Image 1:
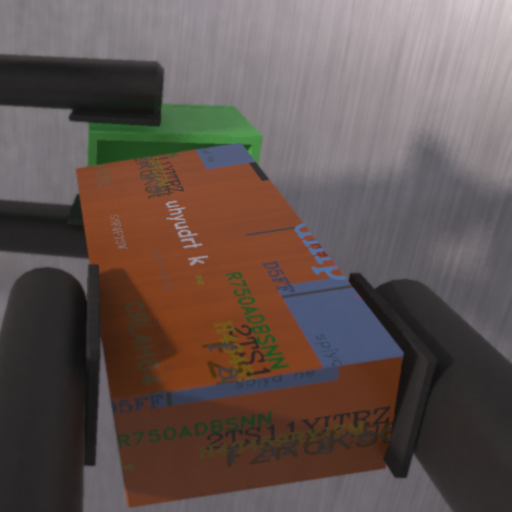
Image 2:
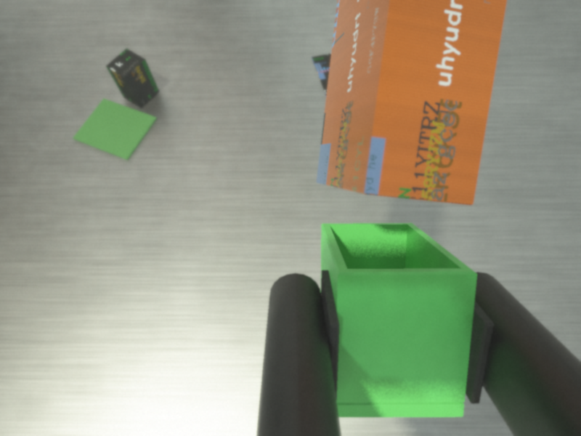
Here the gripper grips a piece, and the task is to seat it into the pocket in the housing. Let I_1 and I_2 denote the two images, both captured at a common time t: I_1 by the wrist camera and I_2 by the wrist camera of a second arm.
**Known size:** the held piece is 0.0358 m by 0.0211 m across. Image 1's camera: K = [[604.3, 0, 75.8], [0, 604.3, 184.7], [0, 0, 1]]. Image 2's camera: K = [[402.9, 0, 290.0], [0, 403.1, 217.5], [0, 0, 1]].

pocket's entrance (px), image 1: (171, 185)
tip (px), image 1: (161, 197)
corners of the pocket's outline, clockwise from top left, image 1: (97, 139), (252, 144), (241, 229), (94, 224)
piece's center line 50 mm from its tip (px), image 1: (225, 357)
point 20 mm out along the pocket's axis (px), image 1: (182, 219)
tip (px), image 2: (380, 192)
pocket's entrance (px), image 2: (383, 242)
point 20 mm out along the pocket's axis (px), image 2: (386, 157)
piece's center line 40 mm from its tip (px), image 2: (406, 2)
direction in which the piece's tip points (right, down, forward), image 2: [-0.11, 0.99, 0.12]
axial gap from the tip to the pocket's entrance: 12.6 mm
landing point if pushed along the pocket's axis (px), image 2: (378, 247)
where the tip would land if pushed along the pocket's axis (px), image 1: (156, 178)

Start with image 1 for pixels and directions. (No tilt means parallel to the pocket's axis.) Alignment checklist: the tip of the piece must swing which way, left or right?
right

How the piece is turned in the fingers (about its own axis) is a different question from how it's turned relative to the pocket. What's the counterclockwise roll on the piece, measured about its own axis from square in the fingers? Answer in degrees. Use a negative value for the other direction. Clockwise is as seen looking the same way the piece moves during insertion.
9

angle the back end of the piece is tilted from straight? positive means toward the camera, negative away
-8°

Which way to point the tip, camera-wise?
Away from the camera.

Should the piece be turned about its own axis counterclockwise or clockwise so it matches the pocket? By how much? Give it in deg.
clockwise, 10°

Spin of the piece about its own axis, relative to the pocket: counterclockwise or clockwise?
counterclockwise

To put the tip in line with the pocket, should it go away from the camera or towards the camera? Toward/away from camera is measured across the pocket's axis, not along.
away

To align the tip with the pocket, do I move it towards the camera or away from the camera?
away

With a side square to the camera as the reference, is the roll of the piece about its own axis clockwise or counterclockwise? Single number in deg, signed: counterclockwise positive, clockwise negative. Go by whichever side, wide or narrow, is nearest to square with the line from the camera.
-15
